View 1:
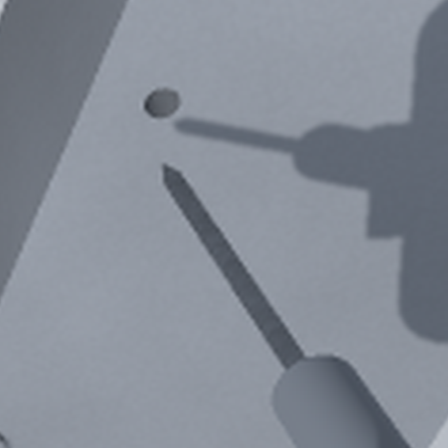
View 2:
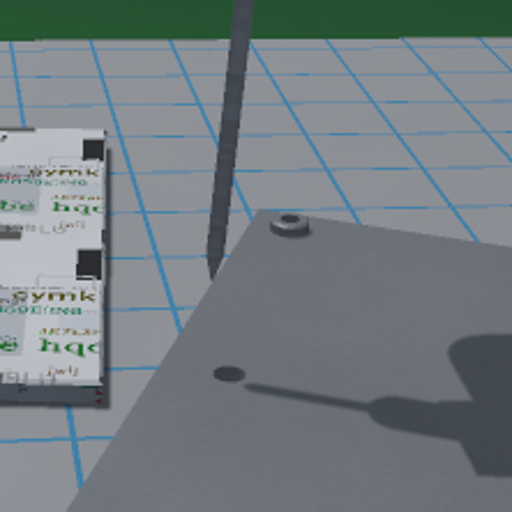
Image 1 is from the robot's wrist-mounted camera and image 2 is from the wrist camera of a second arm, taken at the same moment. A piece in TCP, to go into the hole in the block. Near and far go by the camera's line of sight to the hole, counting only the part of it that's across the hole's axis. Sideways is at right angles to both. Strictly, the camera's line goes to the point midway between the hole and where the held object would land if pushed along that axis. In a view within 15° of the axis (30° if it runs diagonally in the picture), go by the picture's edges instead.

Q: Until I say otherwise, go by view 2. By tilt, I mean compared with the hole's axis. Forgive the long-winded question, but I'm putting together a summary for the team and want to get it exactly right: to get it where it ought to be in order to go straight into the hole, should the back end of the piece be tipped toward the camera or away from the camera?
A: Toward

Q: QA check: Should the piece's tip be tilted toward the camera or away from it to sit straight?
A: The tip should be tilted 7° away from the camera.

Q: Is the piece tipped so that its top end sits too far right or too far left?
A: right

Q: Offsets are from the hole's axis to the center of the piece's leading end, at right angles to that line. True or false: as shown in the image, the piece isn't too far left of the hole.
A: False
